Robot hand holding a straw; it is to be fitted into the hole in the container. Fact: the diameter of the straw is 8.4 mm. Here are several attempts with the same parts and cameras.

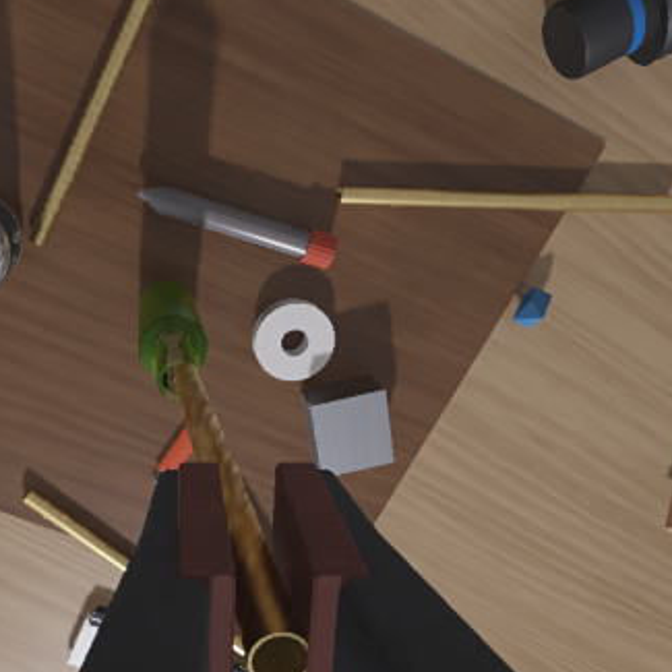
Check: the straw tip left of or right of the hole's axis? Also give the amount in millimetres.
3 mm right

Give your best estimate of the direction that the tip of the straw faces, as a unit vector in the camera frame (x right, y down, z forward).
[-0.06, -0.28, 0.96]

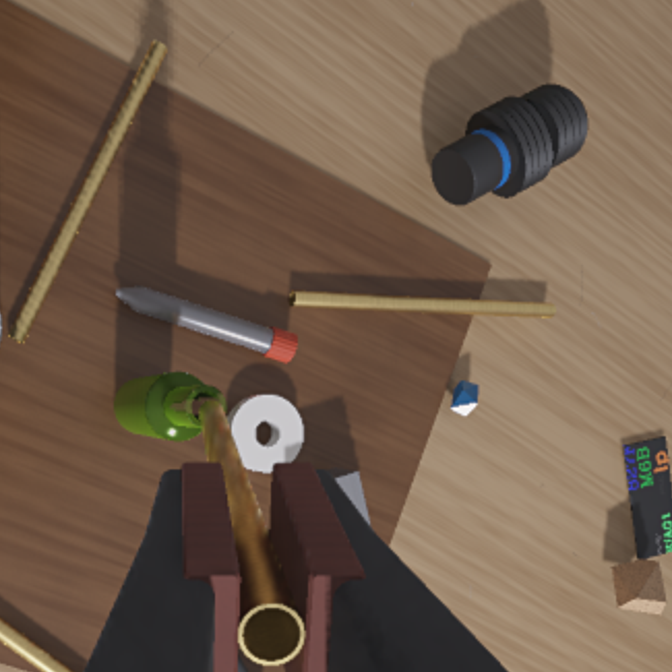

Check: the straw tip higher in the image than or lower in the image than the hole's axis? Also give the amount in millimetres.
2 mm lower

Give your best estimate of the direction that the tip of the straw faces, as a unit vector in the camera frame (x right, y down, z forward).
[0.00, -0.18, 0.98]

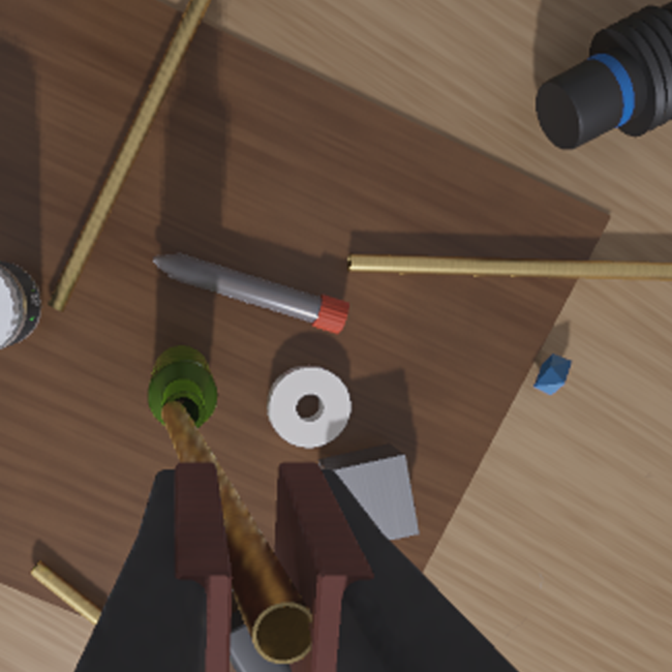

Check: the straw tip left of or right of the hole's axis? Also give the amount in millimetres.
3 mm left

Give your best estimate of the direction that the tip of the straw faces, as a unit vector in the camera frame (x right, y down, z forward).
[-0.09, -0.18, 0.98]

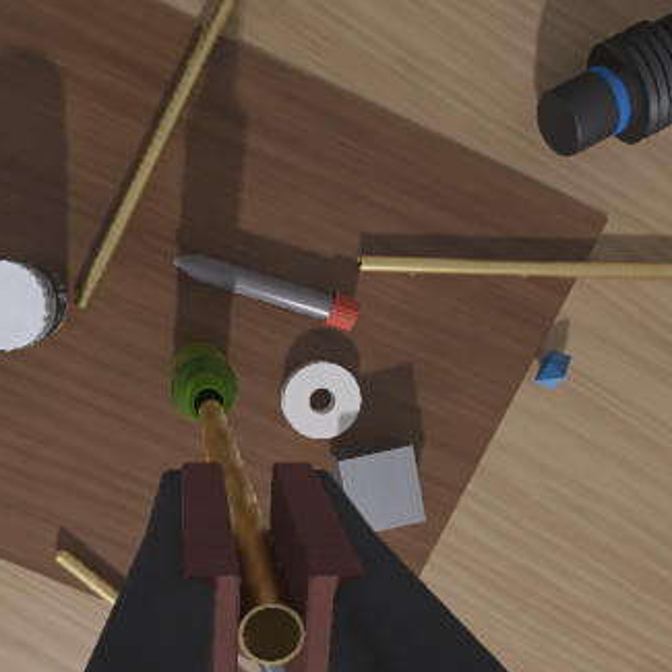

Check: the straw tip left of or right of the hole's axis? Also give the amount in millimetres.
0 mm

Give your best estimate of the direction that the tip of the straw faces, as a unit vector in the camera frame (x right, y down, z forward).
[0.00, -0.18, 0.98]
